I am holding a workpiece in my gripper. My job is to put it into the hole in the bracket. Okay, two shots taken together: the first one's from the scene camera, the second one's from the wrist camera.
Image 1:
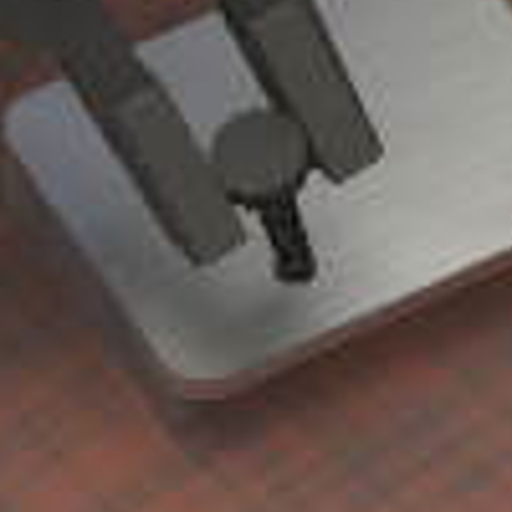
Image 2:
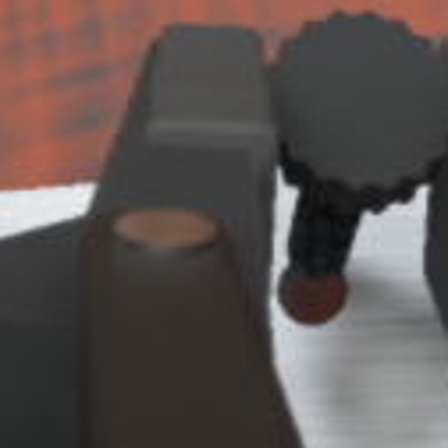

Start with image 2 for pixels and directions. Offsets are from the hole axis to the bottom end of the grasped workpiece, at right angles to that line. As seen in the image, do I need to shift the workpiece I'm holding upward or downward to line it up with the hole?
downward

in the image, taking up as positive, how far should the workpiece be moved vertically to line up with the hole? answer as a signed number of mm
-1.6 mm

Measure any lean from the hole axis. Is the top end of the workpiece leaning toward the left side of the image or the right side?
Right side

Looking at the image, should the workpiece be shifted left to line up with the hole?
Yes

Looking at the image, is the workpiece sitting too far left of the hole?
No
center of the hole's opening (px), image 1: (295, 266)
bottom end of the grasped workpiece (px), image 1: (293, 252)
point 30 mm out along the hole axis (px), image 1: (315, 146)
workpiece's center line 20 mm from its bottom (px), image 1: (272, 195)
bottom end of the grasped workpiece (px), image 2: (317, 250)
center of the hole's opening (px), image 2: (312, 289)
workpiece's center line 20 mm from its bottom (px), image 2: (340, 169)
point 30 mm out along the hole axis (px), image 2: (229, 189)
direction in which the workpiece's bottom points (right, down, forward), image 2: [0.00, 0.53, 0.85]
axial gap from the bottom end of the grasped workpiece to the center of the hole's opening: 7.0 mm
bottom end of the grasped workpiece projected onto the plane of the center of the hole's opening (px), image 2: (332, 271)
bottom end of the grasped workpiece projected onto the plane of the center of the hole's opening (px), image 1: (289, 279)
